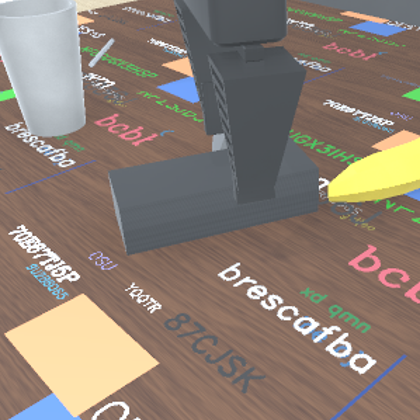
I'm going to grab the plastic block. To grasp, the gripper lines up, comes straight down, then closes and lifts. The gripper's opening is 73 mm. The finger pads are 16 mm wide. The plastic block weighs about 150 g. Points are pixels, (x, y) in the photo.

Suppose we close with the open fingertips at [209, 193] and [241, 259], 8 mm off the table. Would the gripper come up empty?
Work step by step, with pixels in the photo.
Way in: a finger hits the plastic block at [190, 159].
Answer: Yes.
